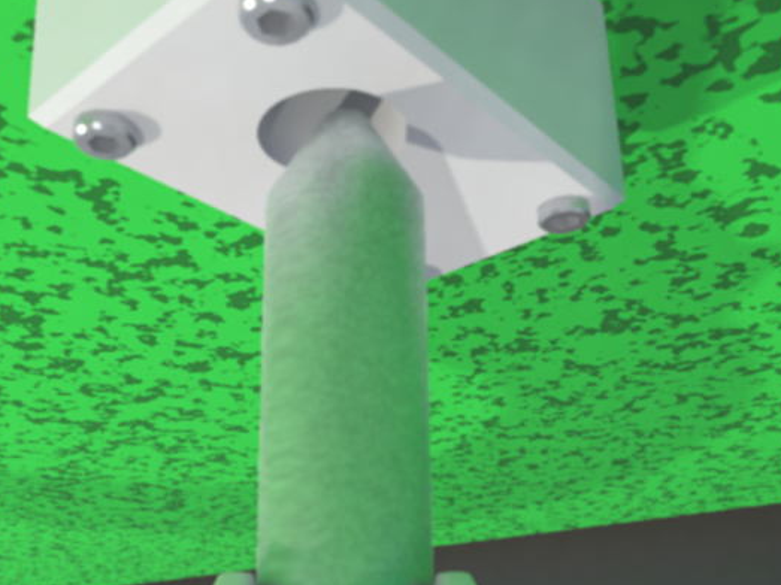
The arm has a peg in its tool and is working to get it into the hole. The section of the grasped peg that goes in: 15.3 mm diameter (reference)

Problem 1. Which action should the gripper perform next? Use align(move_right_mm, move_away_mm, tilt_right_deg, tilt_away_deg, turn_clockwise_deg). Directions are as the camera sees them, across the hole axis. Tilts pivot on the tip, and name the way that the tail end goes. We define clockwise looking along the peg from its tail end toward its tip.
align(-1.3, 3.8, 1, -2, 0)
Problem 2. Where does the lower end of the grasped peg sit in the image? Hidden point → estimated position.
(344, 122)
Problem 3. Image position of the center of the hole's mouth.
(332, 135)
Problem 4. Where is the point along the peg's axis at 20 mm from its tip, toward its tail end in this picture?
(344, 311)
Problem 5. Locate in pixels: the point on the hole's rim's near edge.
(330, 87)
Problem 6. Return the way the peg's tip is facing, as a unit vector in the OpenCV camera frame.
[0.00, -0.97, 0.25]
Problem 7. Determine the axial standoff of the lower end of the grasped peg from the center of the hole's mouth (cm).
0.11
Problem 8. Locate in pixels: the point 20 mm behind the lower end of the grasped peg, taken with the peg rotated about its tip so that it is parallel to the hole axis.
(350, 309)
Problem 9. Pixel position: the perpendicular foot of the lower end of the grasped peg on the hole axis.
(332, 144)
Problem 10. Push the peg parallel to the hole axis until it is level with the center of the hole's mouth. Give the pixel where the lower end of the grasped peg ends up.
(344, 112)
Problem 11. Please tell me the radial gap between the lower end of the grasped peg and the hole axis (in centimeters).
0.41
